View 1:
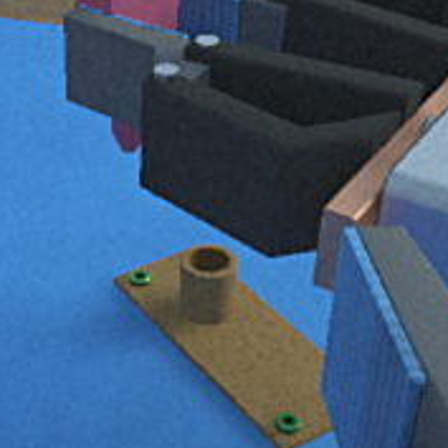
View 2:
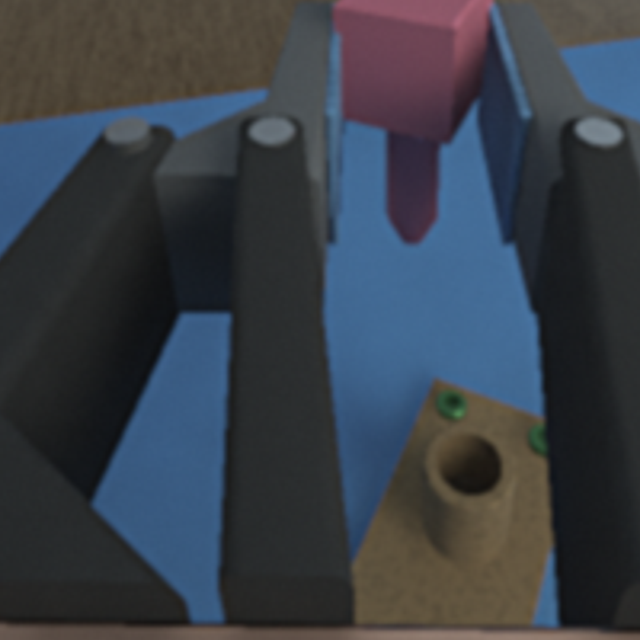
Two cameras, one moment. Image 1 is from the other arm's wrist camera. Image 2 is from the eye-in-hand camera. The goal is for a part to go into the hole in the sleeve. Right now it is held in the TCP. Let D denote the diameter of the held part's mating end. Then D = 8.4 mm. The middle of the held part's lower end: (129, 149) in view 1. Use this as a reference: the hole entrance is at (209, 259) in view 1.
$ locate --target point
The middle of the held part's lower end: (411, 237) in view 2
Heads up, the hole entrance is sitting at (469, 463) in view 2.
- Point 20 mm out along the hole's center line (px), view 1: (211, 197)
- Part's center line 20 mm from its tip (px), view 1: (127, 76)
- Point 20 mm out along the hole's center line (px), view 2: (476, 384)
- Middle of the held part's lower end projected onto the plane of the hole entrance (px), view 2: (409, 369)
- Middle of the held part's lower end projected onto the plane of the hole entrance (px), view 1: (132, 255)

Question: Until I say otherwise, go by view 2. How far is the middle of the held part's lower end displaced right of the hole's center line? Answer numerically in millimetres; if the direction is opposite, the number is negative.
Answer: -11

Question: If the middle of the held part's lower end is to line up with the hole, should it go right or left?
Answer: Right

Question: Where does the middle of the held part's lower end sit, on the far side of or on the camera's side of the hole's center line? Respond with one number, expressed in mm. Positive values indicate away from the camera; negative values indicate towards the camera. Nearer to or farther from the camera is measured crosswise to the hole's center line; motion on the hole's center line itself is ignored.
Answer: 17

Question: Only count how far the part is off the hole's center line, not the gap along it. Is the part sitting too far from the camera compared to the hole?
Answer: Yes

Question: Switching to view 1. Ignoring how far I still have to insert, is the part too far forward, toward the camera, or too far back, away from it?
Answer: It's too far back.

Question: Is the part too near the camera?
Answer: No
